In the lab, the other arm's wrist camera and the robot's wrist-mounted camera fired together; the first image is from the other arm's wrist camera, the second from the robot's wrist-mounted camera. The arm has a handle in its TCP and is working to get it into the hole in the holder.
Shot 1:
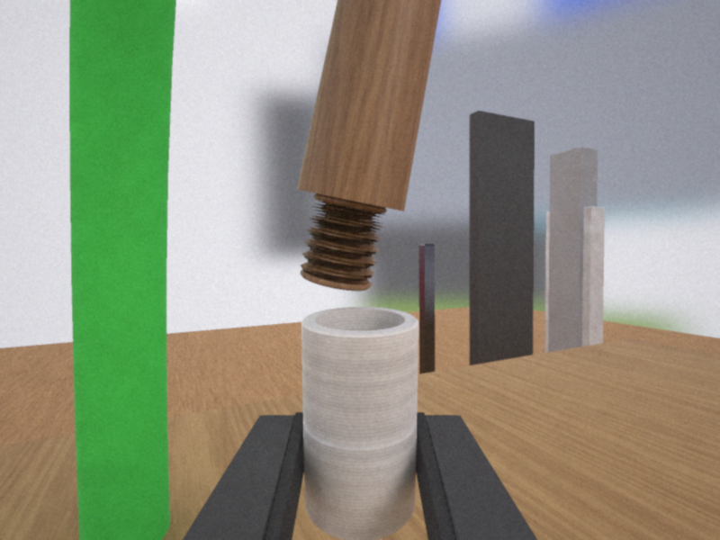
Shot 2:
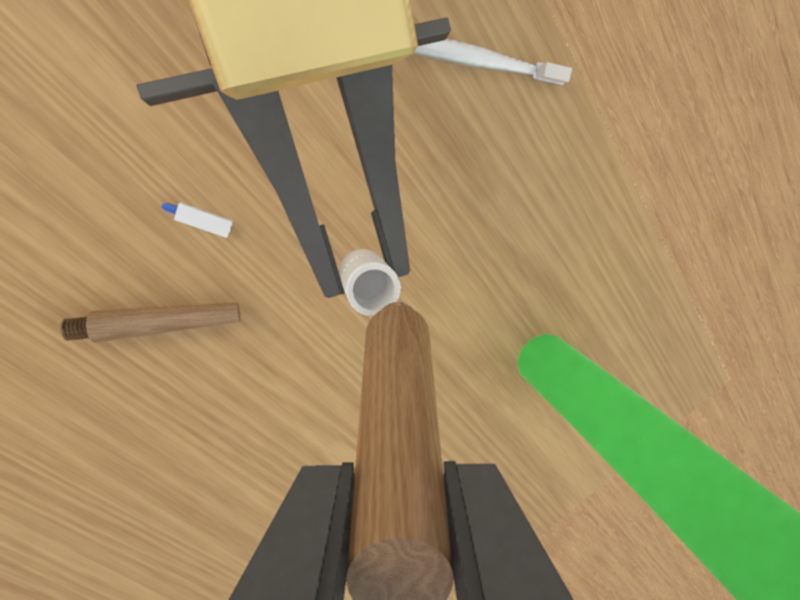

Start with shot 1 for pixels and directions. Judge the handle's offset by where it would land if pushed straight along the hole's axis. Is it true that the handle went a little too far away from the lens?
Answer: Yes
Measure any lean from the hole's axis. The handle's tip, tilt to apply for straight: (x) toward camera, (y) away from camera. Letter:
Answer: x
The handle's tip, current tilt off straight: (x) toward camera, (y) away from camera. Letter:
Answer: y
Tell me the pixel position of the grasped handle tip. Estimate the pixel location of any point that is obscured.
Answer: (335, 281)
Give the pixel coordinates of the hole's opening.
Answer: (359, 318)
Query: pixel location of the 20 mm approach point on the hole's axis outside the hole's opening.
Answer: (359, 207)
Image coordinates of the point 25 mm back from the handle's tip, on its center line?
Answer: (358, 163)
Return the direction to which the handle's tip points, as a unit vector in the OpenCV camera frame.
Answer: [-0.20, 0.97, 0.16]
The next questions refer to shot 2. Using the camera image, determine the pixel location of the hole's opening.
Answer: (373, 290)
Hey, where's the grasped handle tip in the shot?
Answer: (397, 320)
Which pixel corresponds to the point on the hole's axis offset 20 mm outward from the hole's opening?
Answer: (382, 304)
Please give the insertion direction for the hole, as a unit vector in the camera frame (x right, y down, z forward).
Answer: [-0.21, -0.26, 0.94]
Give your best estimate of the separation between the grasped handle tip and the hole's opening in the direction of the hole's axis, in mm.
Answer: 5
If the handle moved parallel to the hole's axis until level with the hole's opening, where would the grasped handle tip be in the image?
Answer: (394, 316)
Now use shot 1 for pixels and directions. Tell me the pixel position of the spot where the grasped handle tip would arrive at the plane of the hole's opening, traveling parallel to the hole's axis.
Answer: (335, 304)
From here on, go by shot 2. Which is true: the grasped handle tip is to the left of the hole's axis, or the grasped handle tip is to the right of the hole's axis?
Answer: Right
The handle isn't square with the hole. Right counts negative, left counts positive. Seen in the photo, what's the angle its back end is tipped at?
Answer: 12°
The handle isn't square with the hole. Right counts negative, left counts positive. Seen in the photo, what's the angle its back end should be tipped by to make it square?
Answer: -12°
